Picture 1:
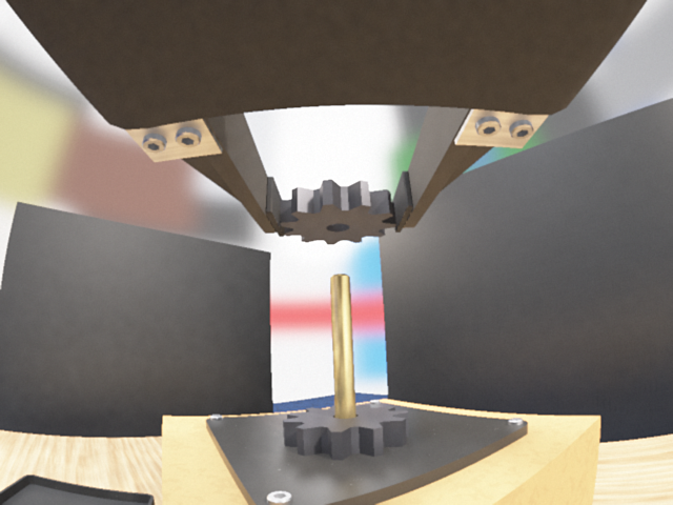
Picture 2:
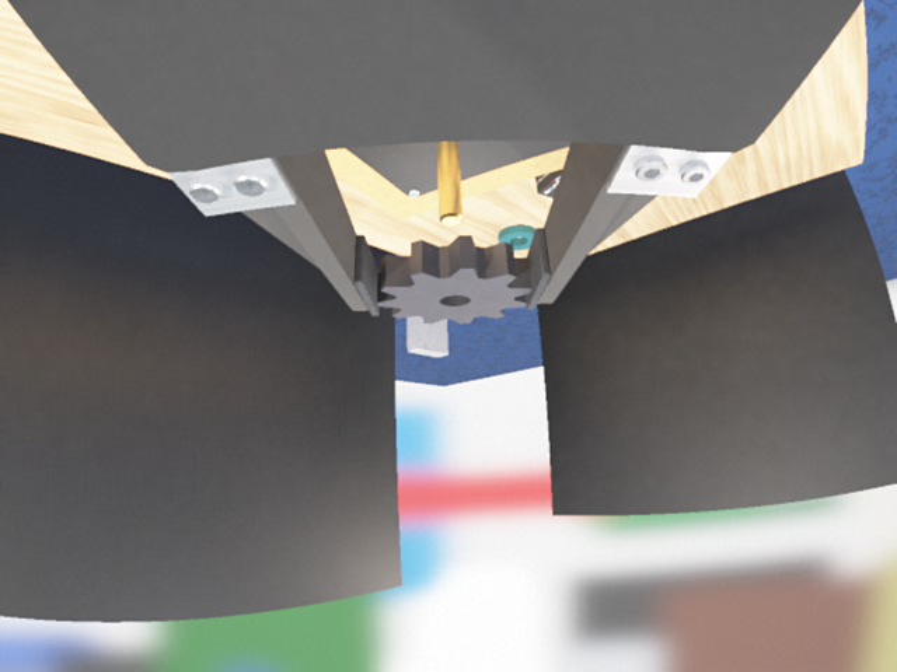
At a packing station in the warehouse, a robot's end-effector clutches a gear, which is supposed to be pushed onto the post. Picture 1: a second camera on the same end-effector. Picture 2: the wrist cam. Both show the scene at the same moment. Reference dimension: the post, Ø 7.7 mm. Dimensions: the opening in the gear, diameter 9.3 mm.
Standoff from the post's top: 18.6 mm
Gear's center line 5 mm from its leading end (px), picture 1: [337, 216]
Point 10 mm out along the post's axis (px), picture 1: [338, 249]
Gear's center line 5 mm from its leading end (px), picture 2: [454, 287]
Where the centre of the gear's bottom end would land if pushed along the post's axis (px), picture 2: [451, 219]
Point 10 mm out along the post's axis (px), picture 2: [452, 248]
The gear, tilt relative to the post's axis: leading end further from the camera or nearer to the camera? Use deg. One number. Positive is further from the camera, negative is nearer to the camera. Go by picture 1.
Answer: 0
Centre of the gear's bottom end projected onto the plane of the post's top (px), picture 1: [339, 274]
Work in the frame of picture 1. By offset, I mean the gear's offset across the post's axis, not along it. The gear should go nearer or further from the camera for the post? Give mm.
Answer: Further, 1.5 mm.
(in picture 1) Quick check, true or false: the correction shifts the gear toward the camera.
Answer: False
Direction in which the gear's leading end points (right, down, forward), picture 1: [0.04, 0.96, -0.27]
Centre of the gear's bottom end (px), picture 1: [337, 227]
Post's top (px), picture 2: [451, 221]
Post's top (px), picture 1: [339, 275]
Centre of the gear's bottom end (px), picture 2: [453, 271]
